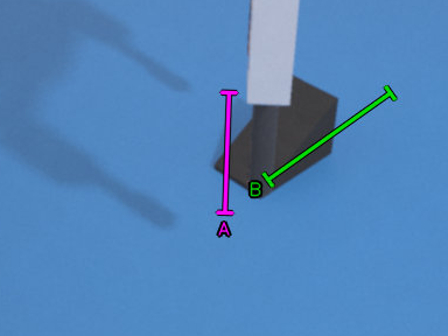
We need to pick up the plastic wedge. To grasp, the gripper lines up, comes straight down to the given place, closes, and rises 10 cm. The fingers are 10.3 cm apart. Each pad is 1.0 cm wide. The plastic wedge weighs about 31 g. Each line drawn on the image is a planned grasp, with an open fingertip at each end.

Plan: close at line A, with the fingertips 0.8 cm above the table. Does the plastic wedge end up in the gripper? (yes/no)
no
